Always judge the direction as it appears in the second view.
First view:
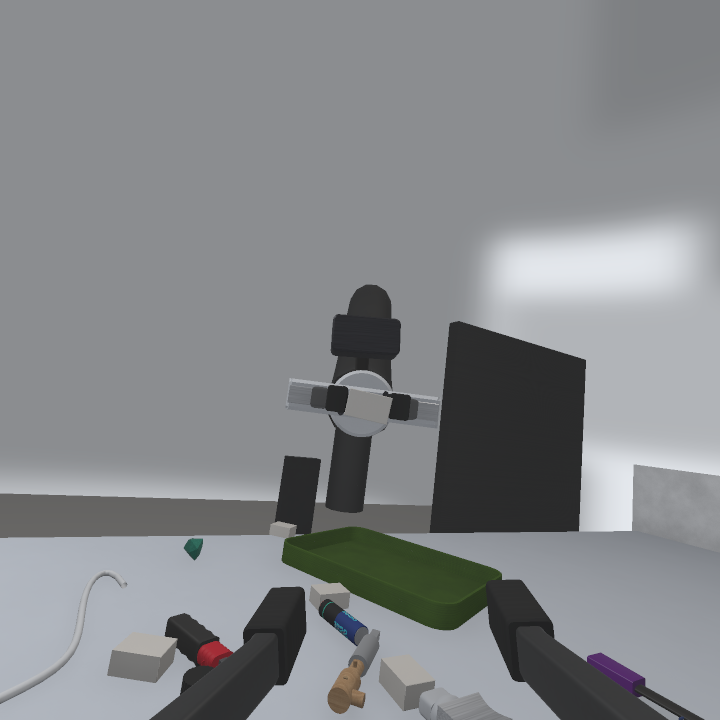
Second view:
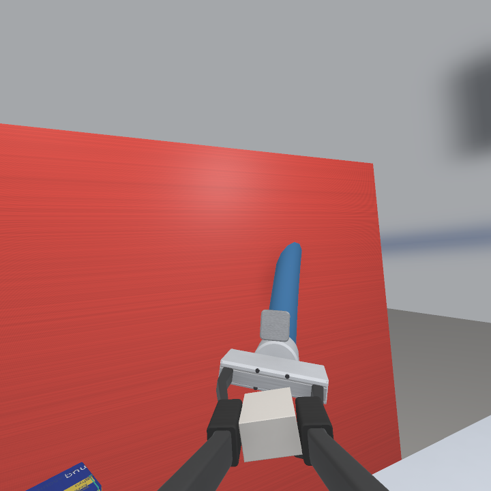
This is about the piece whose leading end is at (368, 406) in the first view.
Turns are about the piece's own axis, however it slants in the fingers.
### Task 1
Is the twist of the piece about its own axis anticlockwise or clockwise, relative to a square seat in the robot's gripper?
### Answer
Anticlockwise
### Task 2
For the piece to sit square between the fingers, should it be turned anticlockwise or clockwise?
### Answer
Clockwise
